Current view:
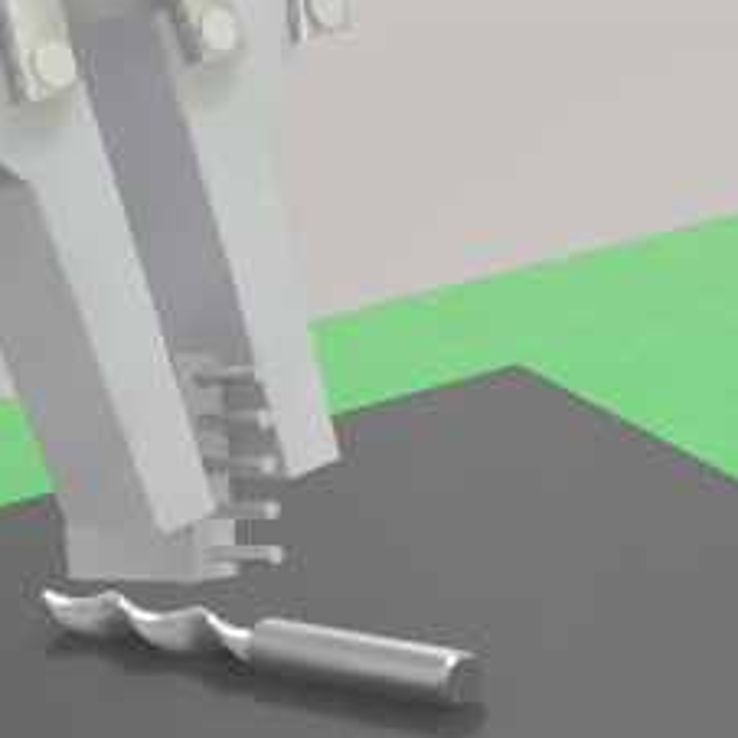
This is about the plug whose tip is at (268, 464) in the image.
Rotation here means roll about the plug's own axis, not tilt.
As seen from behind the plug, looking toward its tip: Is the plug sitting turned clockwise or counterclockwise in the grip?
Counterclockwise
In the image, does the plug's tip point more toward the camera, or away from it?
Toward
